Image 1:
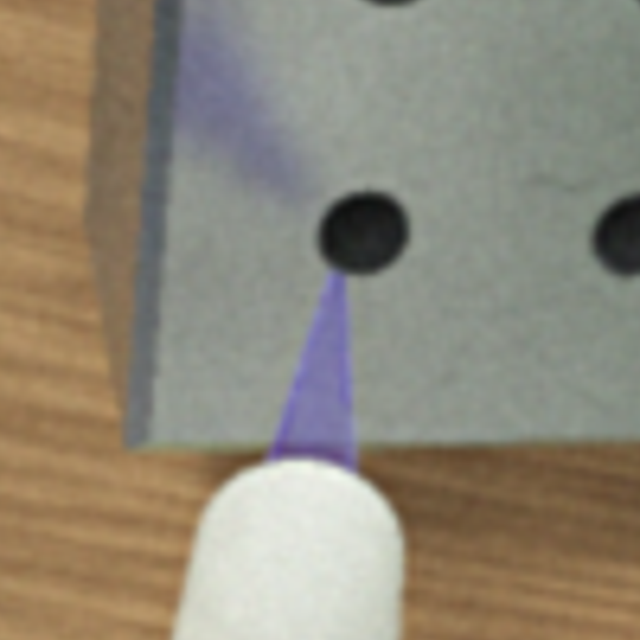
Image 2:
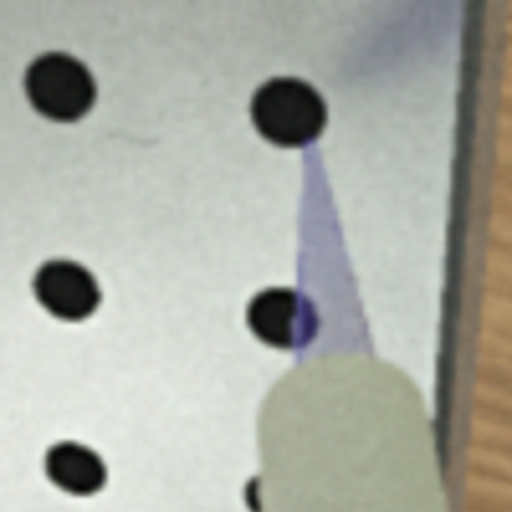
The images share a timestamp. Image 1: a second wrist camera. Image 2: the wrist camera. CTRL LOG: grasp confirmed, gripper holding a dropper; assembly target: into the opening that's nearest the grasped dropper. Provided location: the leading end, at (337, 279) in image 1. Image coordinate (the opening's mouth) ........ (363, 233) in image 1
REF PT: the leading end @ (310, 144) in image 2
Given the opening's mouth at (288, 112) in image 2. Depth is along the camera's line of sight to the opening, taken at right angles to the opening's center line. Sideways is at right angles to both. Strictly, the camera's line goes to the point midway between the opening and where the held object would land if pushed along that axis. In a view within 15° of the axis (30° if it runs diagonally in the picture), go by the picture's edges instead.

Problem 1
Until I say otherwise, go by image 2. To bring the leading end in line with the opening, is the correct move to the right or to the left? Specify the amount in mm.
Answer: 2.8 mm left

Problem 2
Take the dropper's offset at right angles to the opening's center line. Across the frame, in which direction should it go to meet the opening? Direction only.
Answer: left
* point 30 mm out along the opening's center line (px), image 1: (460, 447)
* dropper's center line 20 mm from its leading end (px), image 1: (319, 408)
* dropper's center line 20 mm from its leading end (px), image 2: (325, 276)
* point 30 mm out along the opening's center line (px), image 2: (205, 284)
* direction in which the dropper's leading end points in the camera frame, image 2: [-0.12, -0.46, 0.88]
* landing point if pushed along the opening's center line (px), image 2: (324, 112)
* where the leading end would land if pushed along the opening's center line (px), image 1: (320, 238)
